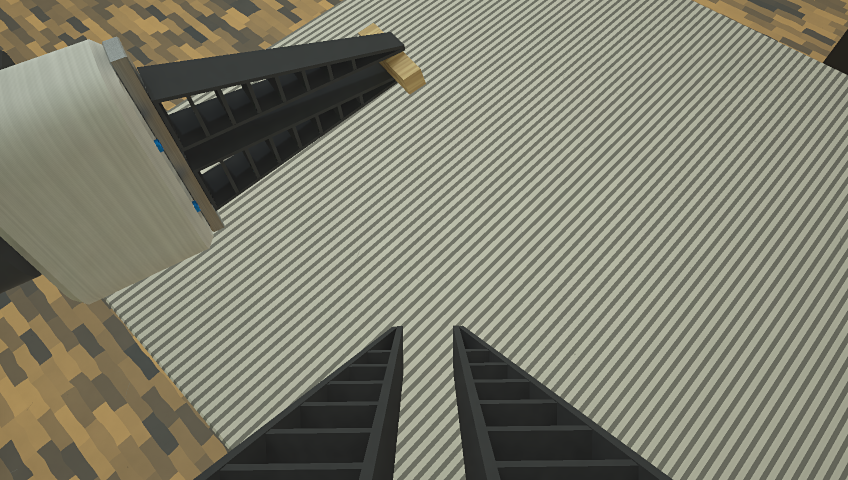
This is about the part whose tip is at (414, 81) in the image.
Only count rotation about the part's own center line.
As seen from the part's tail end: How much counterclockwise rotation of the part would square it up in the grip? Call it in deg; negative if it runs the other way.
12

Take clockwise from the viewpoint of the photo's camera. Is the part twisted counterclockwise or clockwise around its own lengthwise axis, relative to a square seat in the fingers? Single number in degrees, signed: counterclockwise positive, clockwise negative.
12

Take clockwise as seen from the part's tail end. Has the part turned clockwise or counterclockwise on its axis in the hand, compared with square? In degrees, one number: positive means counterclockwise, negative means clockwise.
-12
